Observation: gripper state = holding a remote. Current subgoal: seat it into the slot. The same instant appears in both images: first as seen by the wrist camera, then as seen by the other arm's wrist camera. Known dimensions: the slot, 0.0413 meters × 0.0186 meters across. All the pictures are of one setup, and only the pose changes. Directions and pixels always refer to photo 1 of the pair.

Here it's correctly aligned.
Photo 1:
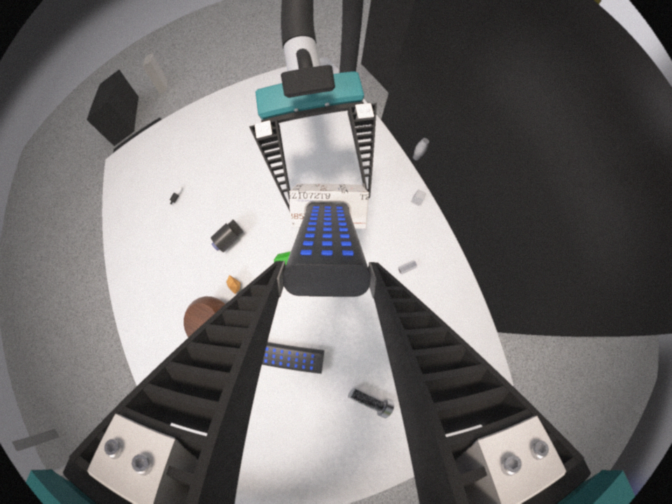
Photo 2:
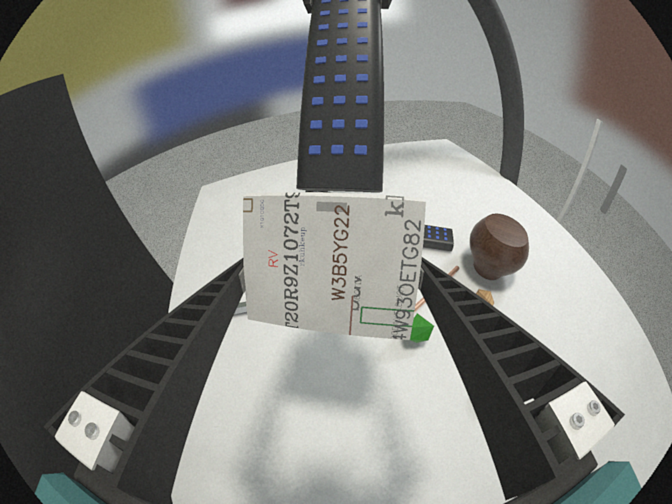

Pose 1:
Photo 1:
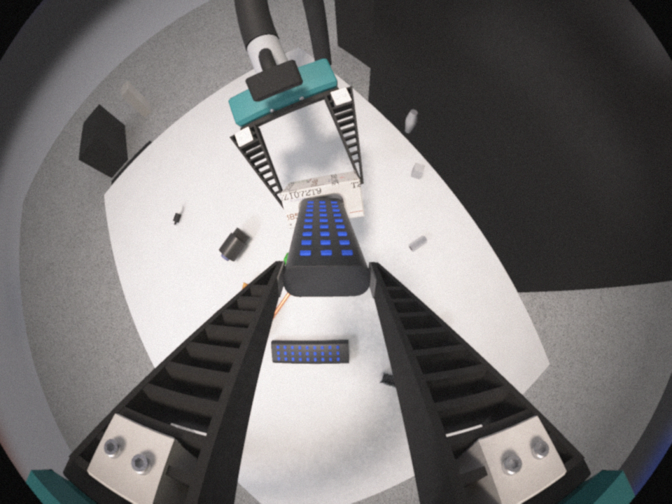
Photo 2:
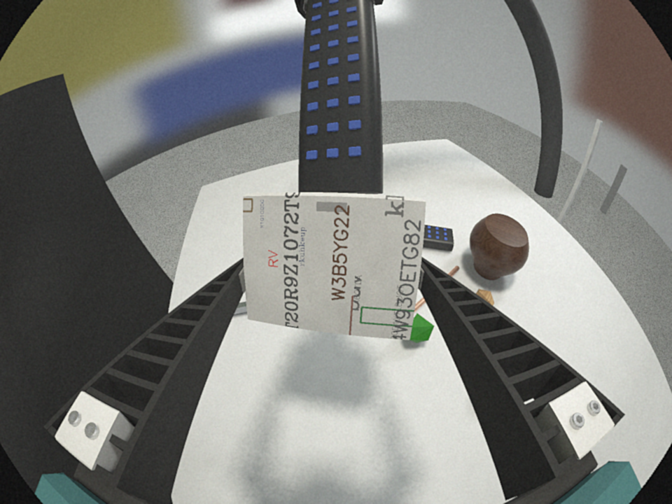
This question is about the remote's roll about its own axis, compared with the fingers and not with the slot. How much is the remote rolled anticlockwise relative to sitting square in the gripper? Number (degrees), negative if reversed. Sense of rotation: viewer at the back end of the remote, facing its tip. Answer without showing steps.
0
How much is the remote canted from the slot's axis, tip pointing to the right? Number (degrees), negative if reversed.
-2
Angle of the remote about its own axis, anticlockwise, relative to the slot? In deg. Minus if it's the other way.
-11
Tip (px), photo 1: (321, 206)

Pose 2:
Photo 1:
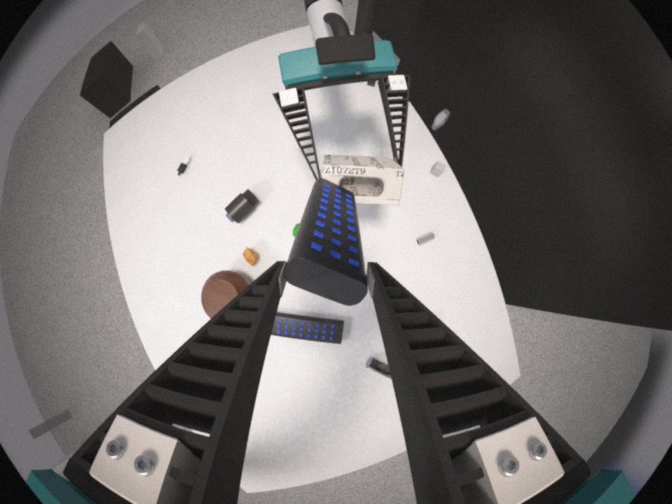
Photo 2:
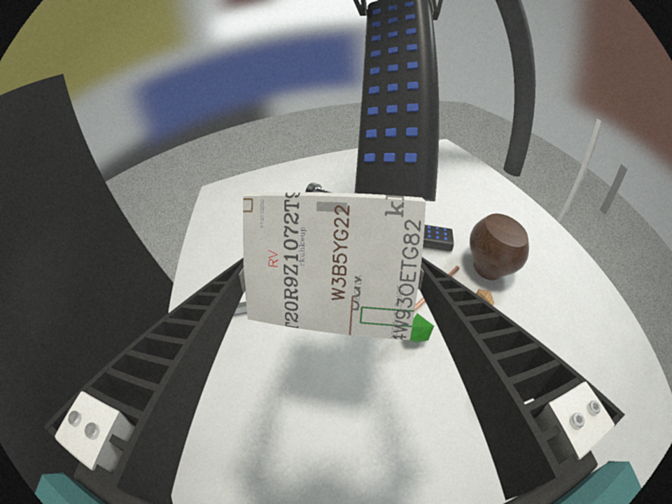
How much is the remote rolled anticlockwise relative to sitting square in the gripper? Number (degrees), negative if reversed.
-25
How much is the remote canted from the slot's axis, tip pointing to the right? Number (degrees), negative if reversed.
2
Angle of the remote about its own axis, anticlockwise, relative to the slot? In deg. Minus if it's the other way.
-25
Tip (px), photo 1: (333, 192)

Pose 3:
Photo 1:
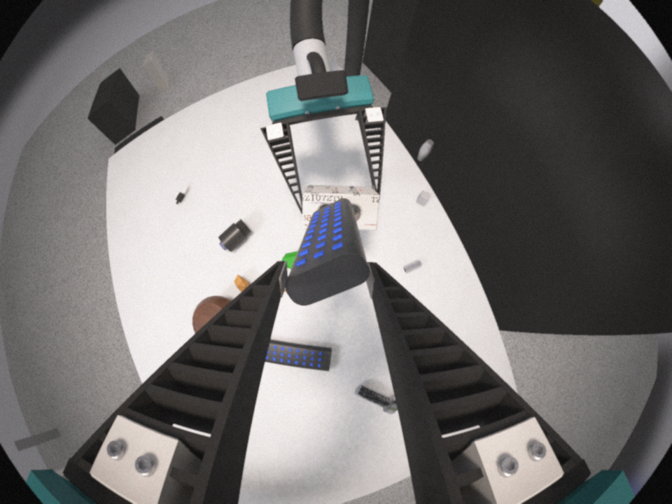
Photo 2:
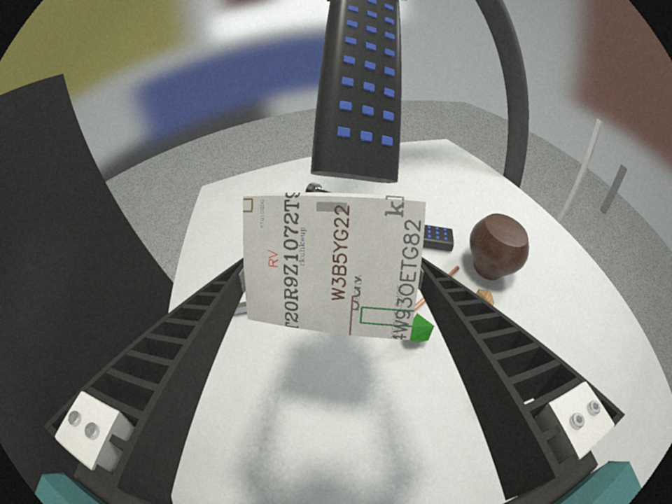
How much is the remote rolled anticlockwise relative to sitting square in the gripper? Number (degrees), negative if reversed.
27
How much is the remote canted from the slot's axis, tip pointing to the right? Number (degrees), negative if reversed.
2
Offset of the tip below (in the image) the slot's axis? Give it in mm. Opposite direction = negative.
-3.4
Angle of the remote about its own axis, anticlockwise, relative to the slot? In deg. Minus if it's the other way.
27
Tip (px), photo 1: (332, 212)

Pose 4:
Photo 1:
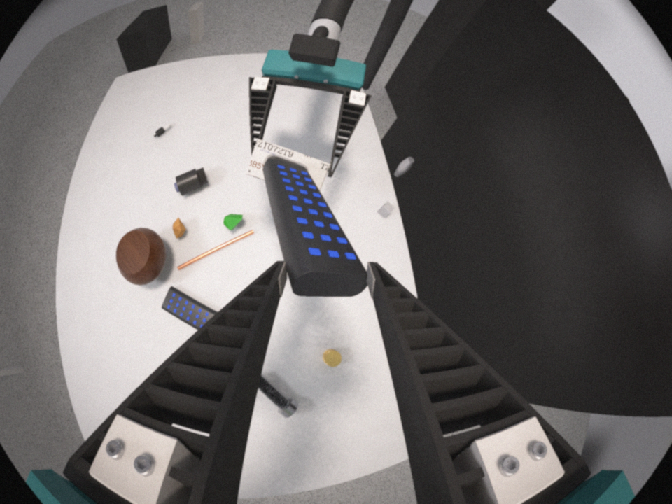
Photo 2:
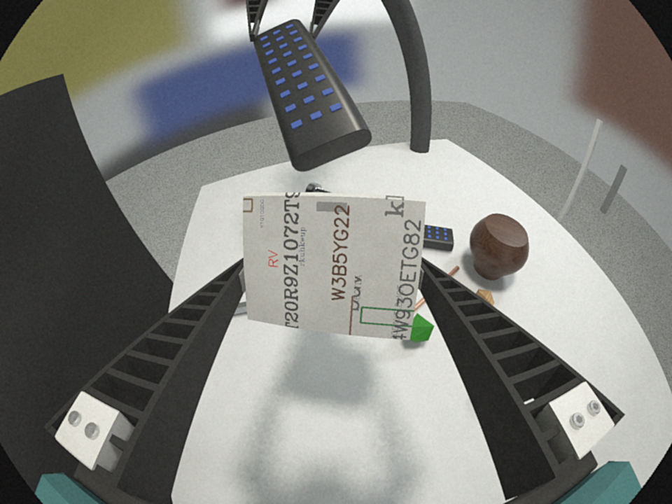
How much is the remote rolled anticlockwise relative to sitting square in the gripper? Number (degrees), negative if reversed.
-25
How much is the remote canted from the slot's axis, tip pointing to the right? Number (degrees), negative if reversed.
-17
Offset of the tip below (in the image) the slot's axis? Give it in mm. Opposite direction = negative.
1.0
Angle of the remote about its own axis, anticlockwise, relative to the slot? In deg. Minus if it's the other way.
0
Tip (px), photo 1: (285, 171)
